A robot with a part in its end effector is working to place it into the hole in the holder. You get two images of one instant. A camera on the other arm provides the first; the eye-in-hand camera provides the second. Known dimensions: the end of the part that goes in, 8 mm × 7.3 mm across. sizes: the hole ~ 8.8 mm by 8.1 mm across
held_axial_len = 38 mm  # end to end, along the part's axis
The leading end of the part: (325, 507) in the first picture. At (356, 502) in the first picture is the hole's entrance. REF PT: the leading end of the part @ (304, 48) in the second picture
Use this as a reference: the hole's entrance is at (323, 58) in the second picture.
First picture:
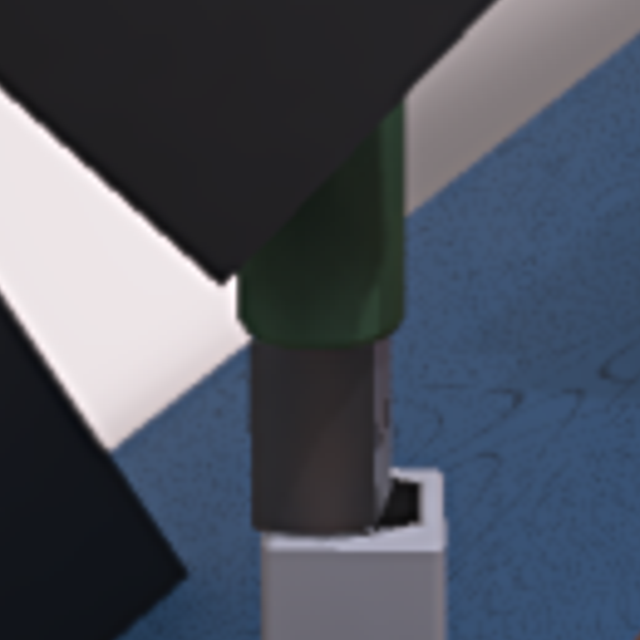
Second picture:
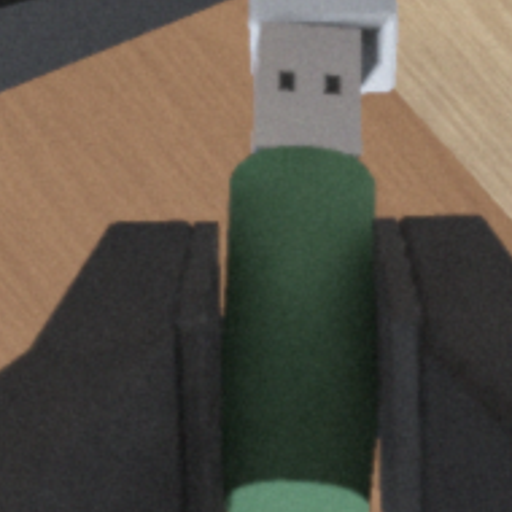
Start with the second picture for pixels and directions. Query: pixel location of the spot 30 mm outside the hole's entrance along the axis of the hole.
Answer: (339, 408)
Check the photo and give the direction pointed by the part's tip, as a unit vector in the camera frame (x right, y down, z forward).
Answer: [0.05, -0.78, 0.63]
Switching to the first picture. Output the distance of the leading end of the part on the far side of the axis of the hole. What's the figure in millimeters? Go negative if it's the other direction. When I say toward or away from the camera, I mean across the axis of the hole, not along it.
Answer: -1.4
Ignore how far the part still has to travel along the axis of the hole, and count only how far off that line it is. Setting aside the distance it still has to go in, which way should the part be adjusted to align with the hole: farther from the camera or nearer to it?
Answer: Farther
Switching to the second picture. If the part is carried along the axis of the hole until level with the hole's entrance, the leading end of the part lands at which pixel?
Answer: (304, 45)
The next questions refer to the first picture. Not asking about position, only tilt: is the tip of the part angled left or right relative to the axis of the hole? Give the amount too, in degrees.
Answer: 0°
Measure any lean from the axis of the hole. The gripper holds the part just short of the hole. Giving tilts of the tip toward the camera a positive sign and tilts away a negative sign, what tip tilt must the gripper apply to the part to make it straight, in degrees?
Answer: +2°
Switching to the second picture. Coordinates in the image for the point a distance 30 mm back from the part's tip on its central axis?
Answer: (298, 401)
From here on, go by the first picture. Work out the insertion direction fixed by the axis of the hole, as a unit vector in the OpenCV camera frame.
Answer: [0.01, 0.99, 0.10]
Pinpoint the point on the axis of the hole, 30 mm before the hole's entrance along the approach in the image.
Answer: (353, 29)
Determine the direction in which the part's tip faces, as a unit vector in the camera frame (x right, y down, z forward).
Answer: [0.01, 0.99, 0.15]
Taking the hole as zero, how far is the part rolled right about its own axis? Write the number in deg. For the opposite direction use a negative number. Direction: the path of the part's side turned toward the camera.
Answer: -7
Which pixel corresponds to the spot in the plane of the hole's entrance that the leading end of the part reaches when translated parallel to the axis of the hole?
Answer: (326, 511)
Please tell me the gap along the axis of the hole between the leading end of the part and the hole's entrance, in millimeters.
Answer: 0.3 mm
